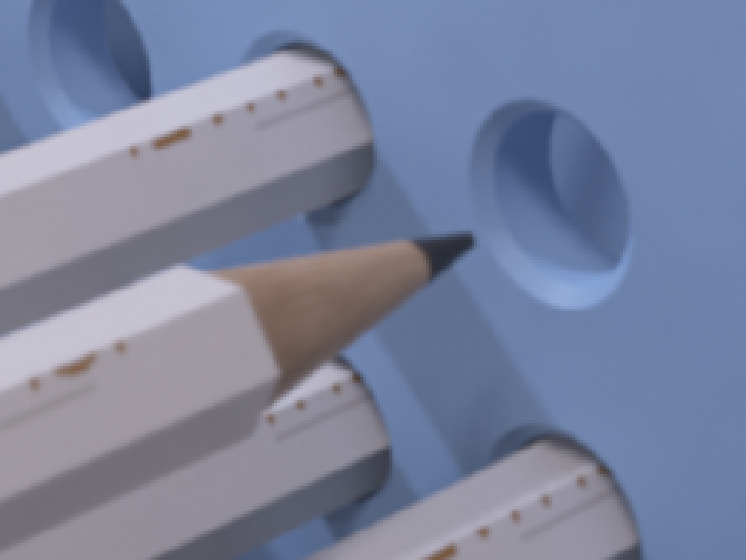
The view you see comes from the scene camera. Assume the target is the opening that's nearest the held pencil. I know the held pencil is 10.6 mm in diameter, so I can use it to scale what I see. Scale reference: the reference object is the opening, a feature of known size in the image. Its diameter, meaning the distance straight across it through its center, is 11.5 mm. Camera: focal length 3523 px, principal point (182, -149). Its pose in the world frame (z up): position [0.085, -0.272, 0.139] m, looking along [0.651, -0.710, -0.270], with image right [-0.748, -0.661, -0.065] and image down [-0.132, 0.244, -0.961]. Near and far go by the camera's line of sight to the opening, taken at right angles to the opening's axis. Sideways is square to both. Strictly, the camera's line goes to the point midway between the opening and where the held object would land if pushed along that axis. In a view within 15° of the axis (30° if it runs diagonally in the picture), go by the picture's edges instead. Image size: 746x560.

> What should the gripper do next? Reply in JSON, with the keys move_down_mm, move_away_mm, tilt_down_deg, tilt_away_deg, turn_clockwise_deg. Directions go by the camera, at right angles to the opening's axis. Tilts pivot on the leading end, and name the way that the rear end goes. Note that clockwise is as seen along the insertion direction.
{"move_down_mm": -0.1, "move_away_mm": 0.2, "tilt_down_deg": 0, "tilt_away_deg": 0, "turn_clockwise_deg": 0}
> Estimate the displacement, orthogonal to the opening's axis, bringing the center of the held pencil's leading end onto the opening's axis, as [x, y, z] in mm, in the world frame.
[0.2, 0.0, 0.0]
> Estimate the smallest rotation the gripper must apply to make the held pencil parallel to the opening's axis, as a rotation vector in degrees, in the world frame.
[0, 0, 0]
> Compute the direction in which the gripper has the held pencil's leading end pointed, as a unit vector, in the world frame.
[-0.11, -0.99, 0.00]
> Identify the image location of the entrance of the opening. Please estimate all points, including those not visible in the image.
(548, 204)
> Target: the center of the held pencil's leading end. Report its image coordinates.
(469, 240)
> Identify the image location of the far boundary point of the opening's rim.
(492, 228)
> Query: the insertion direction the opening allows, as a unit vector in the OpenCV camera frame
[0.74, -0.23, 0.63]
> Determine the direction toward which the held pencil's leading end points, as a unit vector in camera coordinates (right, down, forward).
[0.74, -0.23, 0.64]
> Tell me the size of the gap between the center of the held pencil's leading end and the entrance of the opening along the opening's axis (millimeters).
7.4 mm
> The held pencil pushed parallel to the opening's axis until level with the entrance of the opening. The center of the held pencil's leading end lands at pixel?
(551, 204)
